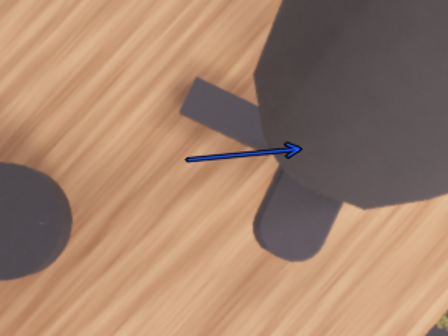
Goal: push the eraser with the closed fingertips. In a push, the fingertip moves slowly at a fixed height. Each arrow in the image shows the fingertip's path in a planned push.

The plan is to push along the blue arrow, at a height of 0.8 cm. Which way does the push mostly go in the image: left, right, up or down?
right

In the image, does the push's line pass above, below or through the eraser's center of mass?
Below it

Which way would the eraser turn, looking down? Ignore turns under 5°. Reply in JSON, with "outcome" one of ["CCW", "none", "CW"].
{"outcome": "CCW"}
